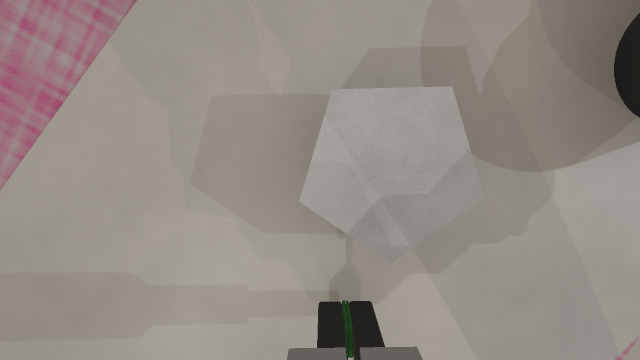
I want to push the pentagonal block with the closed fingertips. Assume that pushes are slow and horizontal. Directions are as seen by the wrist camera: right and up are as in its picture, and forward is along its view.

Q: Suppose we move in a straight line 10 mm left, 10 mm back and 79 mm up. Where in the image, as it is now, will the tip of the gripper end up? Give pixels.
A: (326, 167)

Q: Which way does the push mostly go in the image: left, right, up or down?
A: up

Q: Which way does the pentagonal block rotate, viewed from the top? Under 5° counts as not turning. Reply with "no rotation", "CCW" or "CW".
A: CW

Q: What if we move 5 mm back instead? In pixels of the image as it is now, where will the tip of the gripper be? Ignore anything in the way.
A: (346, 318)

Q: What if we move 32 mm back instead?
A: (351, 346)
